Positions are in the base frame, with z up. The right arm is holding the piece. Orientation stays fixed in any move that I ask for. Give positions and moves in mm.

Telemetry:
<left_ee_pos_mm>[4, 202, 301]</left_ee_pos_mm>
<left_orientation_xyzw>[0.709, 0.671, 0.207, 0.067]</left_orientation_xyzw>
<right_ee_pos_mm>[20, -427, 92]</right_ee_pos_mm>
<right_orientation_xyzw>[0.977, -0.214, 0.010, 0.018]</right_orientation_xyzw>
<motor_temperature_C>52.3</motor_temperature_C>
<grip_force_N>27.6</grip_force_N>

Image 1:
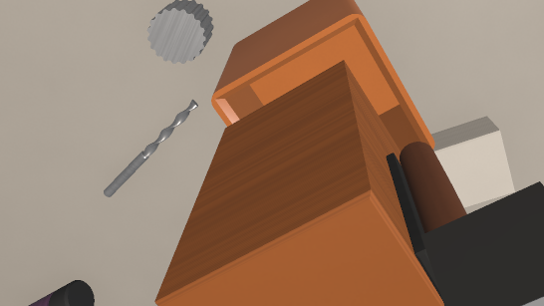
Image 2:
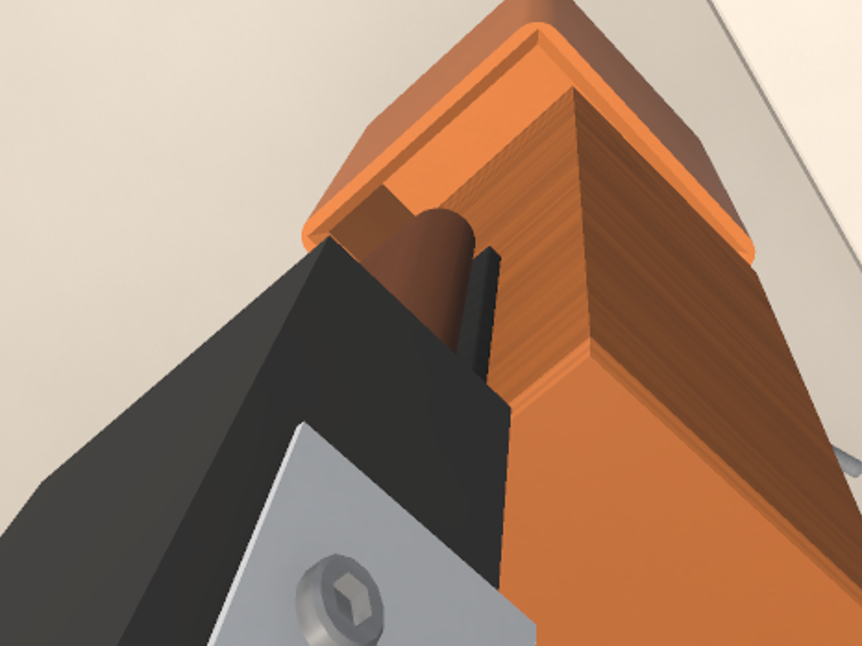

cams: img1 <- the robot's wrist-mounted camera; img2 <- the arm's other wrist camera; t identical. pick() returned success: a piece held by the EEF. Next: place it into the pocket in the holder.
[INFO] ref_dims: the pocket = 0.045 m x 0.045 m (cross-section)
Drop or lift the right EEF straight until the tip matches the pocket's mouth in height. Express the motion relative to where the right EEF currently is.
[0, 0, -5]
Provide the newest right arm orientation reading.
[0.977, -0.214, 0.010, 0.018]
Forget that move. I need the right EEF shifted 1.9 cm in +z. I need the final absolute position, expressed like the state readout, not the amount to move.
[20, -427, 111]
